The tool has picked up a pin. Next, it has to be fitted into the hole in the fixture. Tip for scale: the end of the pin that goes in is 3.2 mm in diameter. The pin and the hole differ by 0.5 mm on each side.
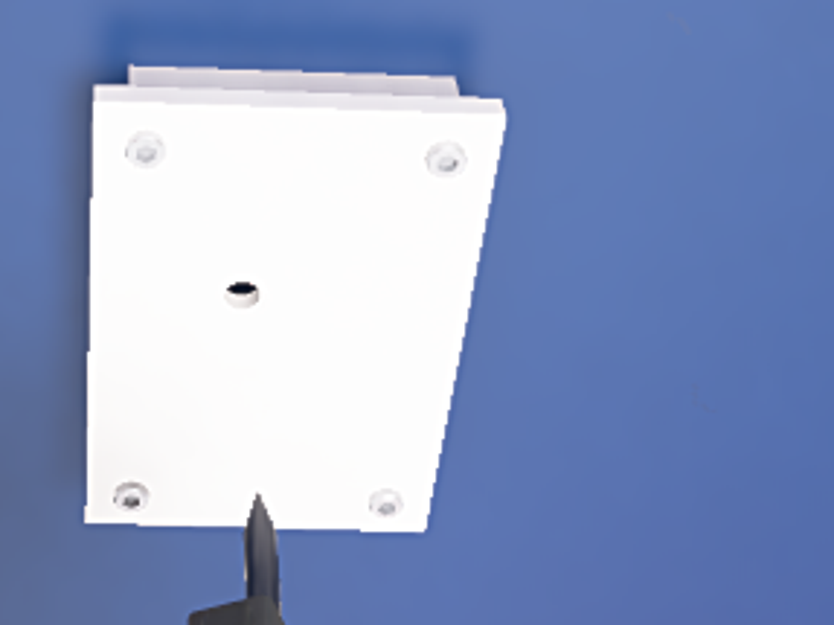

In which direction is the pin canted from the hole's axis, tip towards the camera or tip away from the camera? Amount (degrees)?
Towards, 1°

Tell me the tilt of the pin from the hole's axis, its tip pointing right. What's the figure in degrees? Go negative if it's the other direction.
+1

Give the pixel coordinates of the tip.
(257, 493)

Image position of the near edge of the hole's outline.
(241, 285)

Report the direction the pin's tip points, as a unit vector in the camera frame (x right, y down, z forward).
[0.01, -0.56, 0.83]

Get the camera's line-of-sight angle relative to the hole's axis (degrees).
42°

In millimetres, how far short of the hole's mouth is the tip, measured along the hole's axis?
26.9 mm

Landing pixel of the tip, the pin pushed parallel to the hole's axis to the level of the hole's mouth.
(245, 305)

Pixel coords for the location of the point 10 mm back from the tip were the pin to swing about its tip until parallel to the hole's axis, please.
(263, 578)
